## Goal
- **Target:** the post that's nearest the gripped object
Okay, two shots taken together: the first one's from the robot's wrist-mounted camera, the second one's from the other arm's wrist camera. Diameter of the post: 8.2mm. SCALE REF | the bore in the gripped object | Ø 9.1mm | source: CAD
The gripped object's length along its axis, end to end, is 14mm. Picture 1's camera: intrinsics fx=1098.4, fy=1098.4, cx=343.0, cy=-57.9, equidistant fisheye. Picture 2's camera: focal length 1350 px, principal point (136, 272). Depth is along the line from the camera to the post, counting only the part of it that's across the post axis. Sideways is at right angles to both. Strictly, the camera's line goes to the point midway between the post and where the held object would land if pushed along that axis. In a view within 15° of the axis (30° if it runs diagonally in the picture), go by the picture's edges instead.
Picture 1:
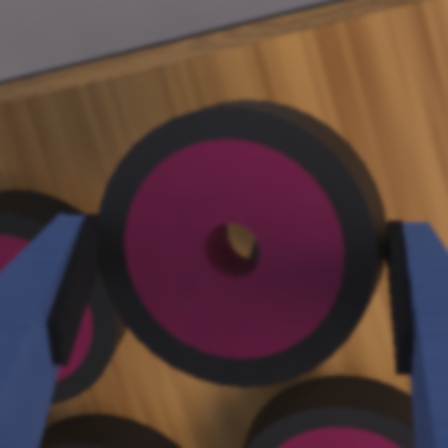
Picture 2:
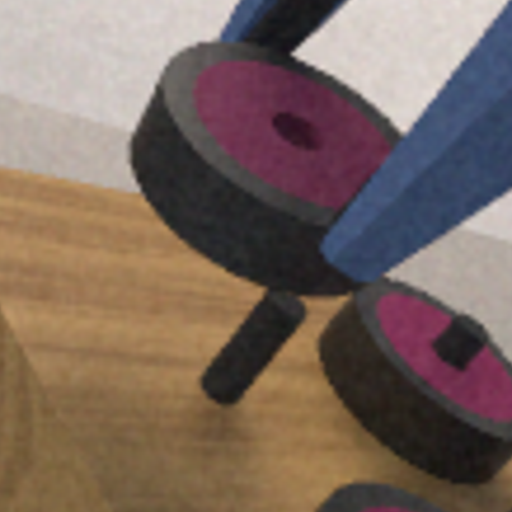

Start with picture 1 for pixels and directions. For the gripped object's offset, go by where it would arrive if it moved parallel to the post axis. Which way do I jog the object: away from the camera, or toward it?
away
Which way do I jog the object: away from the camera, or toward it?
away
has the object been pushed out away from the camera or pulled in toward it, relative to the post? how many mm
pulled in toward the camera, 17 mm
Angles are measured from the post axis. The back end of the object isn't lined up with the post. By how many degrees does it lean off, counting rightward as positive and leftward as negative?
-8°
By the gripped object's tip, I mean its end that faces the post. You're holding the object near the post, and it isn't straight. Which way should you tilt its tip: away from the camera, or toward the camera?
toward
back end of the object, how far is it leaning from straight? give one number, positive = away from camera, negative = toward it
-8°
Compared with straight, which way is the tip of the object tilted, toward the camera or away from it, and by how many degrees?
Away from the camera, 8°
